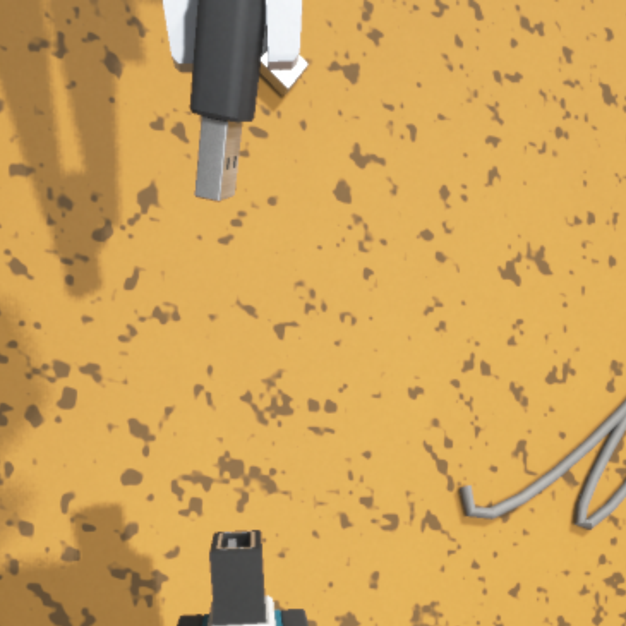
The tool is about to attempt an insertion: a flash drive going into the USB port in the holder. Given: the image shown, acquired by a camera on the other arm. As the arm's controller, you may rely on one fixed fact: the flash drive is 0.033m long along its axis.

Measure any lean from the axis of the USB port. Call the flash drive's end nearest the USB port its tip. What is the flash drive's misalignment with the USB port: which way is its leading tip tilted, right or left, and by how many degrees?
Left, 10 degrees
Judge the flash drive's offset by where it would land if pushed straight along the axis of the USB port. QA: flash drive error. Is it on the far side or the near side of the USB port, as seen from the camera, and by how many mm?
Far side, 19.8 mm
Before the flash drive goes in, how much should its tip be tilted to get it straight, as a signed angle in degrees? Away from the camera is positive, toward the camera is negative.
-17°
